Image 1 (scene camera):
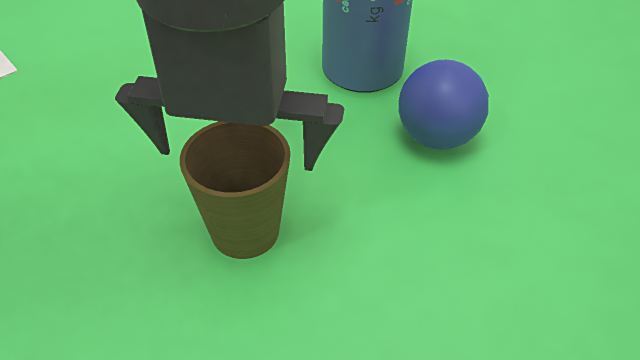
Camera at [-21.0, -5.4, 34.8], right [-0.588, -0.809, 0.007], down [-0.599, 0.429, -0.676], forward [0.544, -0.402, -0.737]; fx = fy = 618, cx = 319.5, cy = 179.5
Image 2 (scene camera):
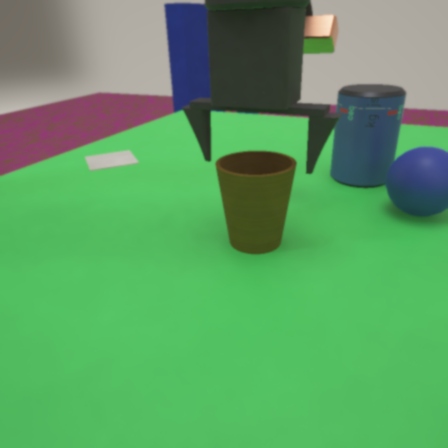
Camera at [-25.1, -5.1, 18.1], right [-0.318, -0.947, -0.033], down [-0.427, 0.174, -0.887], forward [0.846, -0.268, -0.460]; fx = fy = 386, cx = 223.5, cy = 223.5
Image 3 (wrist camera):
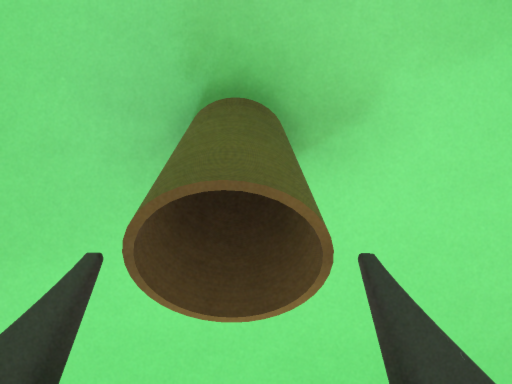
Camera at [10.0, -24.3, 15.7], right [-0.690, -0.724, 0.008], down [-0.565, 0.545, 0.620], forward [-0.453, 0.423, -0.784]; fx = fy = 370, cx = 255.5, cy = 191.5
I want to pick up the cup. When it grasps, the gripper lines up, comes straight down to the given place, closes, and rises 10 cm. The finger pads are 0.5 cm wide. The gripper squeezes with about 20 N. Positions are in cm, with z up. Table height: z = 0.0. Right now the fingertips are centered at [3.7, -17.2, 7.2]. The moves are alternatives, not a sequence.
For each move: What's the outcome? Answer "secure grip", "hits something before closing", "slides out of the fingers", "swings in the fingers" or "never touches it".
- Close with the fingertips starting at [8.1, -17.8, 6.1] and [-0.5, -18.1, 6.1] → secure grip
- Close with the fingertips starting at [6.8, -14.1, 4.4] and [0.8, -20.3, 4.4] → secure grip
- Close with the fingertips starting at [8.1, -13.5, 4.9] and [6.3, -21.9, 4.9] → slides out of the fingers
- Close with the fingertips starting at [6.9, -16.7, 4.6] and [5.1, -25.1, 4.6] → hits something before closing
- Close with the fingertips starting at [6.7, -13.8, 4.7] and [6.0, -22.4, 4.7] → slides out of the fingers
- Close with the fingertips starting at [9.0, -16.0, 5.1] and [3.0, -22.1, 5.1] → slides out of the fingers
